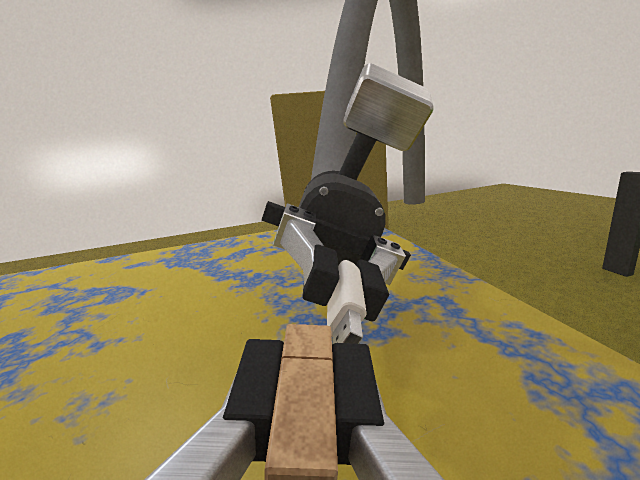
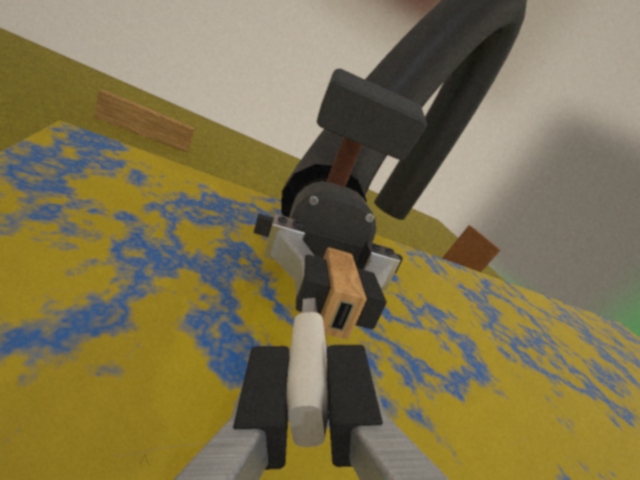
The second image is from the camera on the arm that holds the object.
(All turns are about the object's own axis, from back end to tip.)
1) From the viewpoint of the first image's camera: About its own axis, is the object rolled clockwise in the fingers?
Yes
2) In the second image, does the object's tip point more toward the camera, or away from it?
Away
